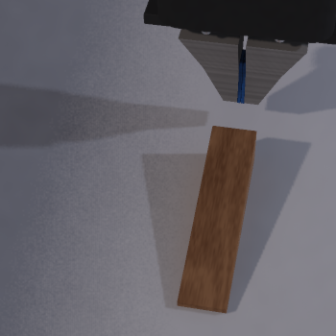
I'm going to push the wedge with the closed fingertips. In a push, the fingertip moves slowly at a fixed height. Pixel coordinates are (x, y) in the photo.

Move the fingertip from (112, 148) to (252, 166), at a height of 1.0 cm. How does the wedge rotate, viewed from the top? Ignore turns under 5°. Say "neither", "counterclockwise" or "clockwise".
clockwise
